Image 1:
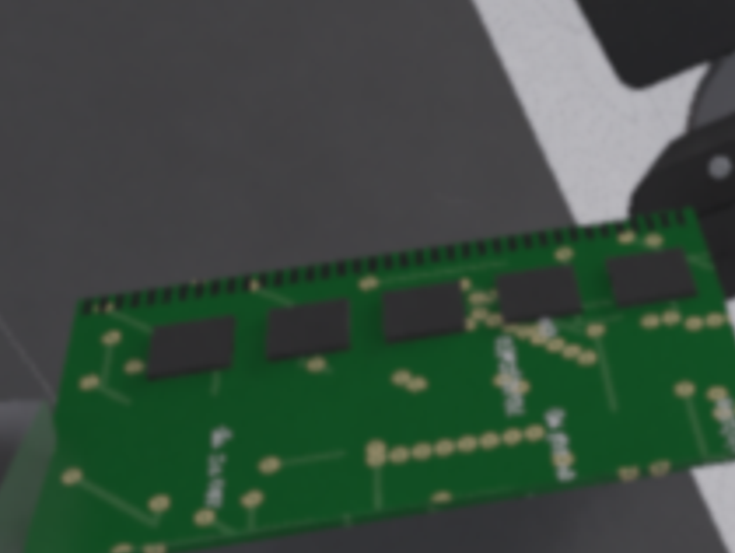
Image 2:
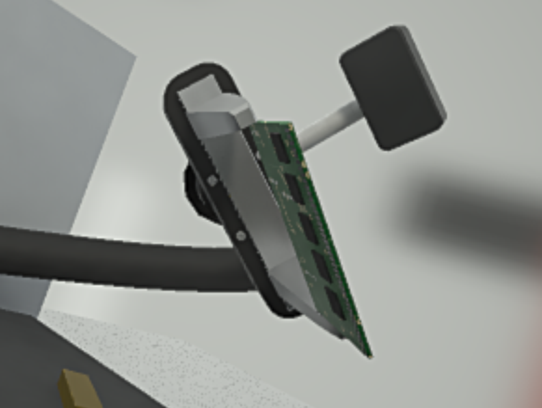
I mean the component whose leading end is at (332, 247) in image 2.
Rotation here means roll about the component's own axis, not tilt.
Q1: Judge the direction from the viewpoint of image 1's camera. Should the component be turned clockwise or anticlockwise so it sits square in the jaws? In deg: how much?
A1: clockwise, 5 degrees
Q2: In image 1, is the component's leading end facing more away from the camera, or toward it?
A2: away
